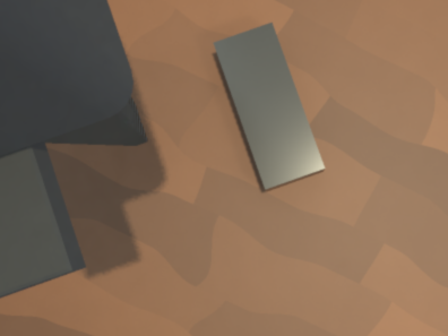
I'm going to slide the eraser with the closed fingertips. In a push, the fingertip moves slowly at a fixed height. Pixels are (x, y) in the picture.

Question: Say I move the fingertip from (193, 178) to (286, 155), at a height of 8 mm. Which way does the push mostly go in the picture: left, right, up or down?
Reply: right

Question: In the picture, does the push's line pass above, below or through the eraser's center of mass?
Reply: Below it

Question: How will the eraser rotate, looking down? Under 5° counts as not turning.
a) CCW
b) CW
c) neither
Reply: a
